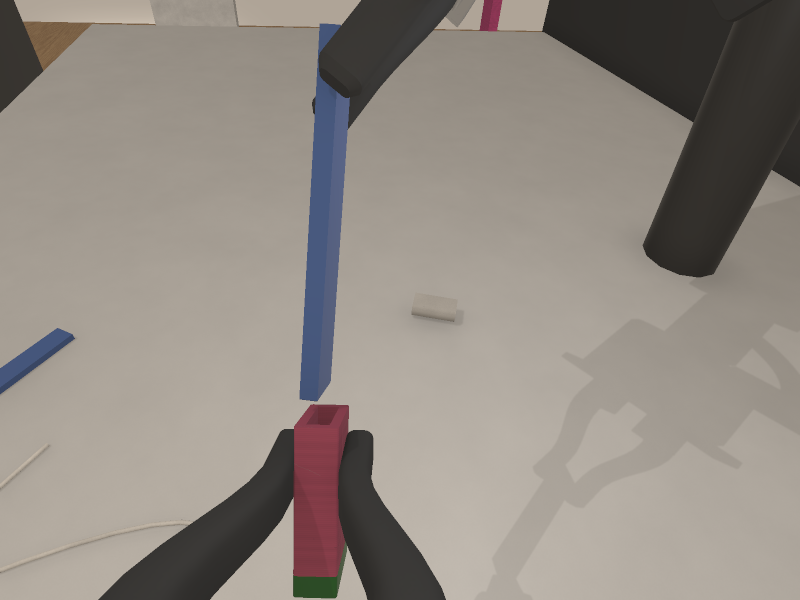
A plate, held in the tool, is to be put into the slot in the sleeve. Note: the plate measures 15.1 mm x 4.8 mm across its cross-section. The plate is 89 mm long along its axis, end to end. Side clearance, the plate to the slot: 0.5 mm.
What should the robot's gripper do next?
Tilt the plate's rear end 3° left and 8° away from the camera, pivoting on its tip. Turn it 4° counterclockwise, as seen from its rear end. Move the plate 2 mm right and 8 mm toward the camera. Then slide it straight in.
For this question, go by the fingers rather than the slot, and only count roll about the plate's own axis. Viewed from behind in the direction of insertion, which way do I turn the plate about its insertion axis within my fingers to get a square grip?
Anticlockwise
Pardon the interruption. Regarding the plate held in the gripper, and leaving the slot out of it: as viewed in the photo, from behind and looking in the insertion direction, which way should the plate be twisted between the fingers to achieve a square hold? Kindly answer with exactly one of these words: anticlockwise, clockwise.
anticlockwise
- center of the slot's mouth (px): (323, 415)
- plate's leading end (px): (315, 390)
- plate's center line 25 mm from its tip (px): (321, 301)
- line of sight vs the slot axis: 74°
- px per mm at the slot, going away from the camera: 1.1
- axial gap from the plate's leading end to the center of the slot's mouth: 5 mm
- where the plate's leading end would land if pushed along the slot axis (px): (315, 407)
